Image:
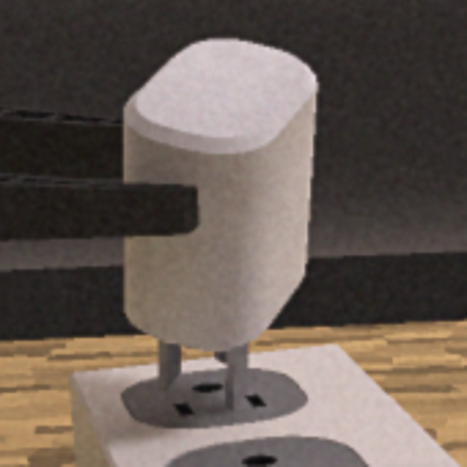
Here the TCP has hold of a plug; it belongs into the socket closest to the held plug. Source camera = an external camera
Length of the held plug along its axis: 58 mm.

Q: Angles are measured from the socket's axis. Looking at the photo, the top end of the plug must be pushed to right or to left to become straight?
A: left
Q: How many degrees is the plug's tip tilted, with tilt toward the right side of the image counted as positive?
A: -4°
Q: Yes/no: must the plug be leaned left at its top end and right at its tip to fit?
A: yes
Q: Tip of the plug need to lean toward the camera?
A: Yes
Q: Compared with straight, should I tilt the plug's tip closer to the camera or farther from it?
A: Closer to the camera.
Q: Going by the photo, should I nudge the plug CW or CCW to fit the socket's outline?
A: Nudge it 35° CCW.
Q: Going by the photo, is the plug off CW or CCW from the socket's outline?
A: It's off 35° CW.
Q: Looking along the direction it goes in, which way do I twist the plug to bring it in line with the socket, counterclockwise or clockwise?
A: Twist it 35° counterclockwise.
